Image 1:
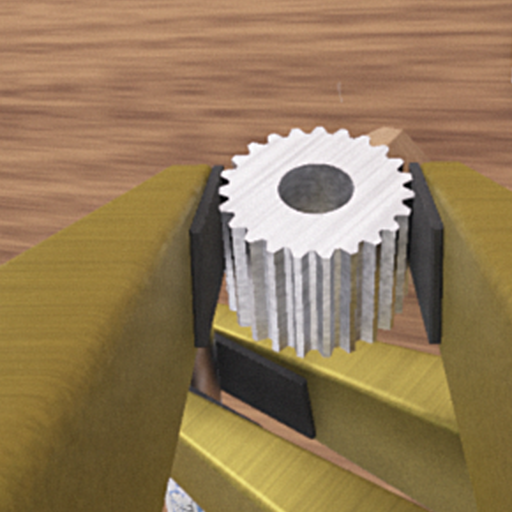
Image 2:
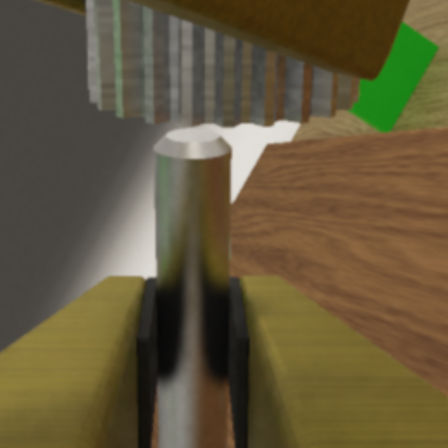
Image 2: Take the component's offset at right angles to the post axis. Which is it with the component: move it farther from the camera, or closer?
Move it farther from the camera, 28.3 mm.

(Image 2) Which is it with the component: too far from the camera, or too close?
Too close to the camera, 28.3 mm.

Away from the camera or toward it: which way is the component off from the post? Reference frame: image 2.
toward

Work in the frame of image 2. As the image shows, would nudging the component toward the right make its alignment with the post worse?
Yes

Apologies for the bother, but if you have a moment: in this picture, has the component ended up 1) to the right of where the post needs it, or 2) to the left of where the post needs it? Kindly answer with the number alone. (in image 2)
1
